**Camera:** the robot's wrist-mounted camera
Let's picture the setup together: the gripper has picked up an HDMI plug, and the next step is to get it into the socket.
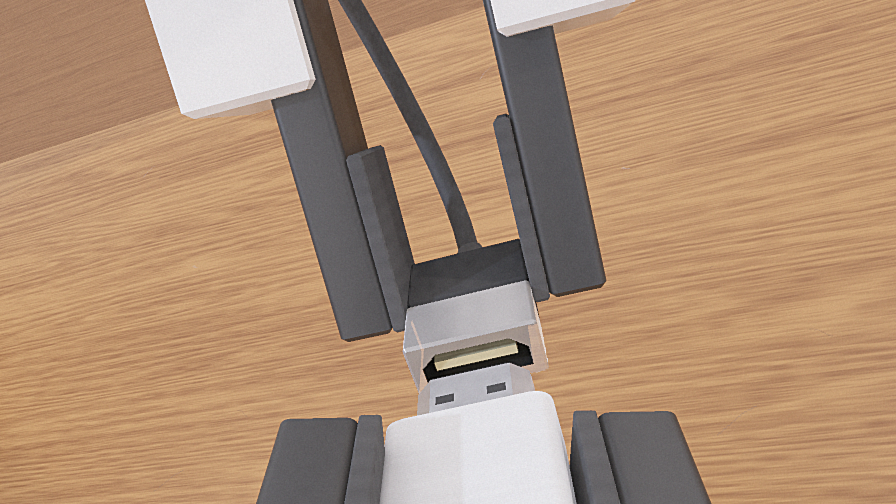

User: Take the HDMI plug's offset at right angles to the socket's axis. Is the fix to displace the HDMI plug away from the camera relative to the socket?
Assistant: Yes
